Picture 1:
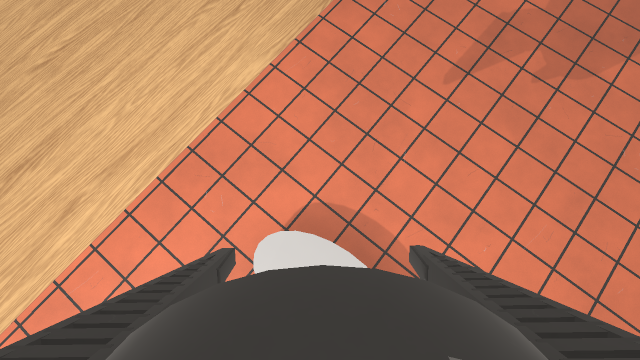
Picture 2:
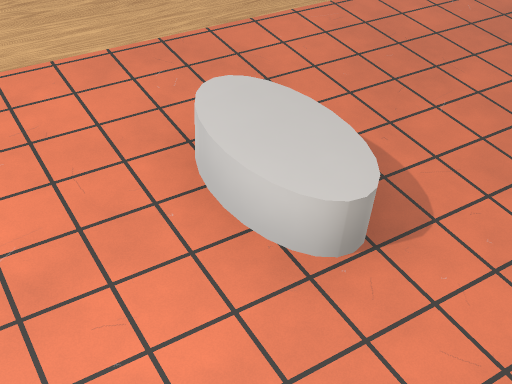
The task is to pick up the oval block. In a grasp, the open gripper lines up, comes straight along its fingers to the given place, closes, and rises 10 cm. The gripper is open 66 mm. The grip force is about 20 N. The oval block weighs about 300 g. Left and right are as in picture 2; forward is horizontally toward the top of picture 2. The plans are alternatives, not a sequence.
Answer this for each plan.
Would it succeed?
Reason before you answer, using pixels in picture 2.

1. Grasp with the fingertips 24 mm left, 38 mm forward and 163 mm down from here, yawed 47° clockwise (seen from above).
Open fingertips: (229, 65) and (272, 115)
Their height above the table: 29 mm
Way in: a finger hits the oval block at (264, 107).
Answer: No

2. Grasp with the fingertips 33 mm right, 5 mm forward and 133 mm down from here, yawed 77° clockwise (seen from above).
Open fingertips: (352, 108) and (349, 51)
Their height above the table: 60 mm
Way in: clear.
Between the pads: nothing. They close 20 mm short of it.
Answer: No
